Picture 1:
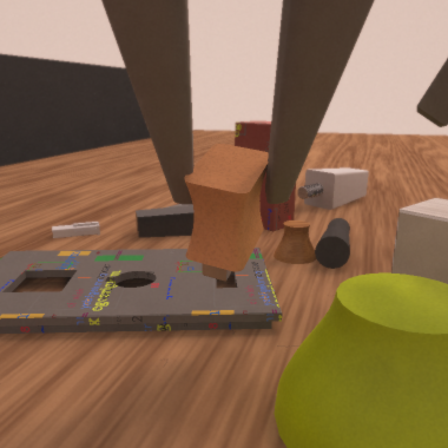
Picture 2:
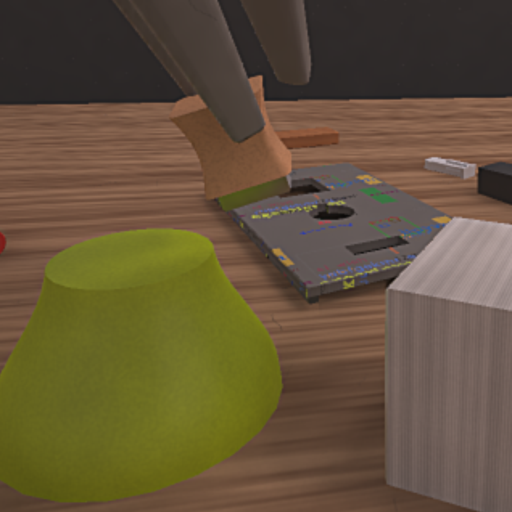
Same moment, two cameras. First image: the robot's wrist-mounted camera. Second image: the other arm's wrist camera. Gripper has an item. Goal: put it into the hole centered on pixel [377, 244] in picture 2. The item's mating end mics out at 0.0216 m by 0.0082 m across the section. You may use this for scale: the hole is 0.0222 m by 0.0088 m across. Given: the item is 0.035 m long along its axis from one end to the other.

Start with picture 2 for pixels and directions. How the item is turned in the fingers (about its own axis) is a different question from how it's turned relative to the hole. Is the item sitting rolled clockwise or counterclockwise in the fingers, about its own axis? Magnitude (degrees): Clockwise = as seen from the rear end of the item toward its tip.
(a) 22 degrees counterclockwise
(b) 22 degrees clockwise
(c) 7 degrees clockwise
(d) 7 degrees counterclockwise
b
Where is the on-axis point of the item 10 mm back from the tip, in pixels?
(247, 168)
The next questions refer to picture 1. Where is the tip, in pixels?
(225, 259)
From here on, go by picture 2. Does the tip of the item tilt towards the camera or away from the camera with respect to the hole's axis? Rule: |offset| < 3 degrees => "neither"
Away
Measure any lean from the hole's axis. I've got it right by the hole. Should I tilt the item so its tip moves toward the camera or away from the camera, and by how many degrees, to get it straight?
Tip toward the camera, 9°
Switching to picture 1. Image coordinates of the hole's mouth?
(225, 277)
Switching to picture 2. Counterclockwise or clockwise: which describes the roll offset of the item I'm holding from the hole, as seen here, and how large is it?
Clockwise, 22°.
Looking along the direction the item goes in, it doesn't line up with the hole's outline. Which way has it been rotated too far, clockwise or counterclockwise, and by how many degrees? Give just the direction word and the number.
clockwise 22
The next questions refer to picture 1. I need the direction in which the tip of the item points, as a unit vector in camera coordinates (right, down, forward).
[-0.04, 0.79, 0.61]
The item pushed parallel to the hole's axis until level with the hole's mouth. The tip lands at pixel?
(225, 323)
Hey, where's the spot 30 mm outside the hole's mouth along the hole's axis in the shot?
(225, 211)
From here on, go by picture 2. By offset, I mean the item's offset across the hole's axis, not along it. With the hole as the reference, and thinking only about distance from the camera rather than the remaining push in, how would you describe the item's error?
Closer to the camera than the target
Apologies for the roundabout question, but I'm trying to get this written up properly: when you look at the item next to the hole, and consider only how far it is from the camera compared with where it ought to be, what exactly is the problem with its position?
It's too close to the camera
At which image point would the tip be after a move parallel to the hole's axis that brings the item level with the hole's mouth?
(261, 266)
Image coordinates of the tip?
(258, 196)
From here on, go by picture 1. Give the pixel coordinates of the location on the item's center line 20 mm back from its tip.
(228, 209)
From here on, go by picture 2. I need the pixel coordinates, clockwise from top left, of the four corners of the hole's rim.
(343, 246), (398, 235), (410, 243), (354, 255)
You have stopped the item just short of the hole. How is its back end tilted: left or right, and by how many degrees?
Left, 17°
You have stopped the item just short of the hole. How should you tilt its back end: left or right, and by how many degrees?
Right, 17°
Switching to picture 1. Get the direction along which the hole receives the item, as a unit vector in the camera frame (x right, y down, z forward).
[0.00, 0.95, 0.32]
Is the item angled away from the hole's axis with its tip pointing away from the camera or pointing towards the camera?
Away
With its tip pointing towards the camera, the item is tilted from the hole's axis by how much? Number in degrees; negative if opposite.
-19
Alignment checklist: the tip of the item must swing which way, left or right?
right
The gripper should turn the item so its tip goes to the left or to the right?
So the tip goes to the right.
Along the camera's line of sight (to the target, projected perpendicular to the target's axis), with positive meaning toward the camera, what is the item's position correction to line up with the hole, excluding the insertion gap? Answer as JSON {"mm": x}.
{"mm": -41.5}
